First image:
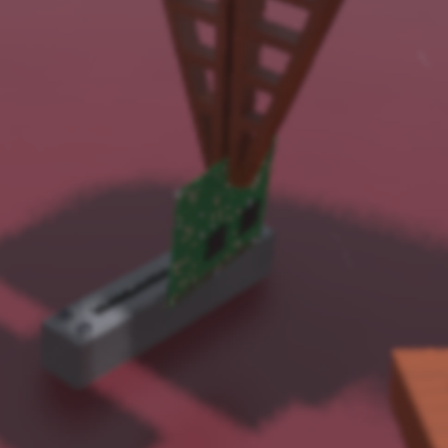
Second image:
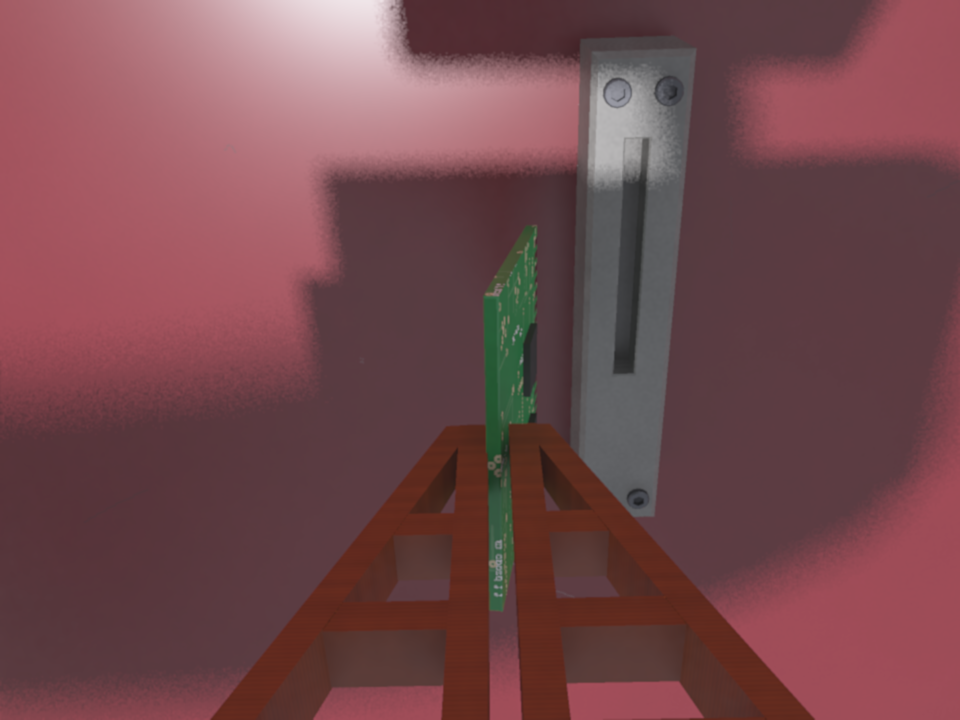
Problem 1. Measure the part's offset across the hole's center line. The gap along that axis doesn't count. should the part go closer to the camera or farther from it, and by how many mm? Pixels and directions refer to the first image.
farther from the camera, 2.1 mm
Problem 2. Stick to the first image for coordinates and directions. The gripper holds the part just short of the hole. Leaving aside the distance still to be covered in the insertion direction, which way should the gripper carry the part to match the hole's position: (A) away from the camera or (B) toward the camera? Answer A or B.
A
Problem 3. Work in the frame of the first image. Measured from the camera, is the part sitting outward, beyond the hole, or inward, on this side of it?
Inward
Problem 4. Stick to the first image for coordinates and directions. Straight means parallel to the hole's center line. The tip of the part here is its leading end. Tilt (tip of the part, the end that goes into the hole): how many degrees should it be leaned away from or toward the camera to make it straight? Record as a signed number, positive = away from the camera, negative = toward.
-13°
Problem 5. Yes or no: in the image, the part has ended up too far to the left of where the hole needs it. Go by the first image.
No
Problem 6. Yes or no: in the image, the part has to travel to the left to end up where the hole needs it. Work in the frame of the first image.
Yes
